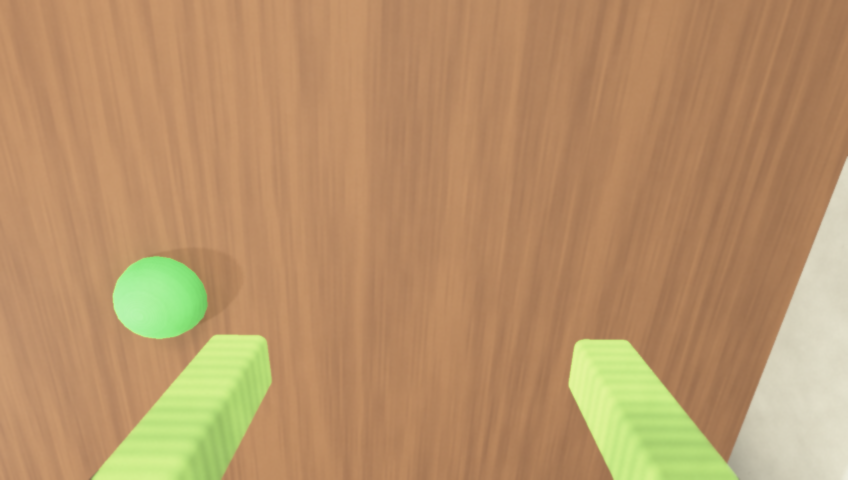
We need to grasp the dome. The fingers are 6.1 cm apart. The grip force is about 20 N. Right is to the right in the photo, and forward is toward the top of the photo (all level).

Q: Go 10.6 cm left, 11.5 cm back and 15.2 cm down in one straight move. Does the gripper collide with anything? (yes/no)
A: yes
